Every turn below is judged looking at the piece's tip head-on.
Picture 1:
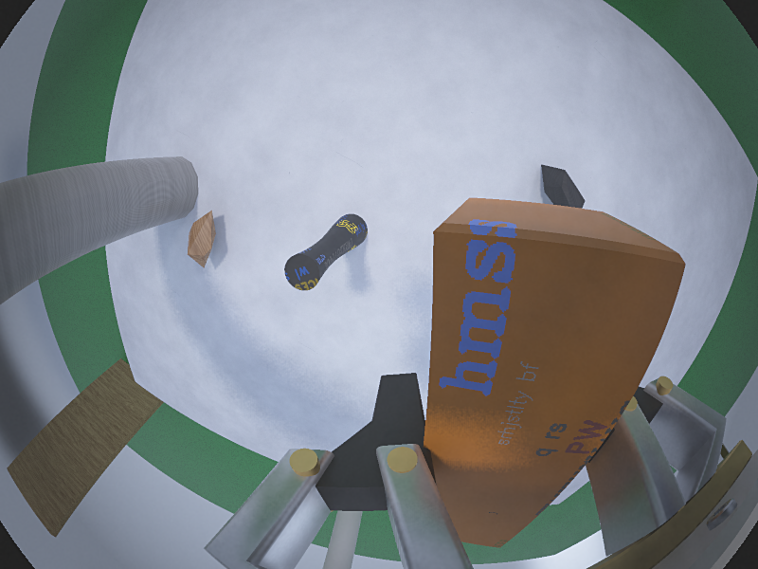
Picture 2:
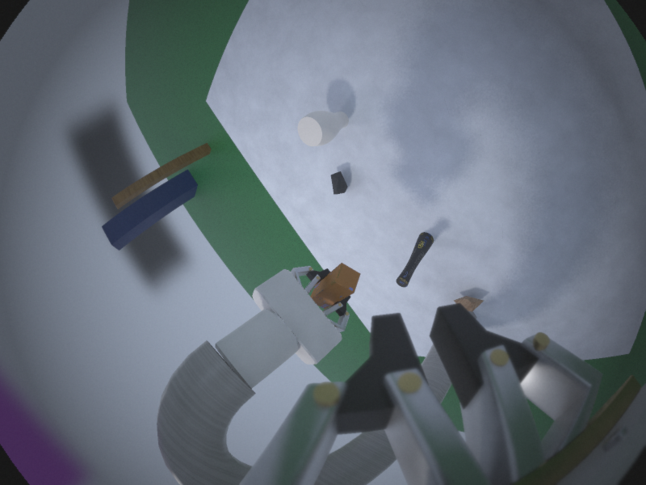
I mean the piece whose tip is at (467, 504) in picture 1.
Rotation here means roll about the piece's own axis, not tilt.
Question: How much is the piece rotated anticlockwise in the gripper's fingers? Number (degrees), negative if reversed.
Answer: 25
